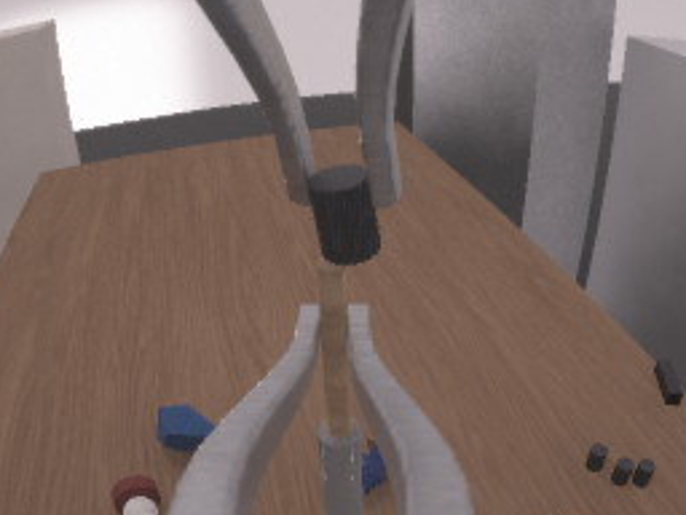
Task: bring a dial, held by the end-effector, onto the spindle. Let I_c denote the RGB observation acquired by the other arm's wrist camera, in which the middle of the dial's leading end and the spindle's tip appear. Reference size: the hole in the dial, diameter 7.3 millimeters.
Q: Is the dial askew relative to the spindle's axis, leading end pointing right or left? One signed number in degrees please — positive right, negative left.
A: +8

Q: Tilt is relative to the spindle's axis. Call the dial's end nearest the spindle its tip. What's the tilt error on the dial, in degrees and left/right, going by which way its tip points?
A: 8° right

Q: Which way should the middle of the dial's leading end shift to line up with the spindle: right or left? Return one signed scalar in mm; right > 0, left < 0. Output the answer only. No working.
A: -5.3

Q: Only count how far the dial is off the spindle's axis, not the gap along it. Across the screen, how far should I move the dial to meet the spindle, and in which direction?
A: 5.3 mm to the left

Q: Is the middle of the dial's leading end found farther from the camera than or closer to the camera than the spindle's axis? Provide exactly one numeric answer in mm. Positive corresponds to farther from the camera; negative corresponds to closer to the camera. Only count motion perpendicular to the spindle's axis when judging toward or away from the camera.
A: -3.4

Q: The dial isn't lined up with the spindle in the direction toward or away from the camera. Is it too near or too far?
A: Too near

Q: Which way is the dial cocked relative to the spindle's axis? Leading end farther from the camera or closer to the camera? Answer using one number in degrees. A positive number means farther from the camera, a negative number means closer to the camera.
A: +2

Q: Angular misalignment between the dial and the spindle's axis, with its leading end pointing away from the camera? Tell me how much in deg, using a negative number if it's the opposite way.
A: +2

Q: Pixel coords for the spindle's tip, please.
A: [330, 263]

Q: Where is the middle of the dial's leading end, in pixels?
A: [351, 249]

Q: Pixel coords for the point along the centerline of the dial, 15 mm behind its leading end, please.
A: [341, 193]

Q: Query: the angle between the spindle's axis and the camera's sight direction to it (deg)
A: 59 degrees

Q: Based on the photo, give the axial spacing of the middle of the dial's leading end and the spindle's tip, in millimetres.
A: 5.6 mm

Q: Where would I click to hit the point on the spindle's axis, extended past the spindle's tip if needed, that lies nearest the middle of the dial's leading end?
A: [329, 243]

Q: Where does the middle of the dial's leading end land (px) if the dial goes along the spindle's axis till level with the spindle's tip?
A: [352, 269]

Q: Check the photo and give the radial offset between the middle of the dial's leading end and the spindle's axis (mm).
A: 6.3 mm

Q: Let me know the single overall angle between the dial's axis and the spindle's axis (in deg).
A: 8 degrees
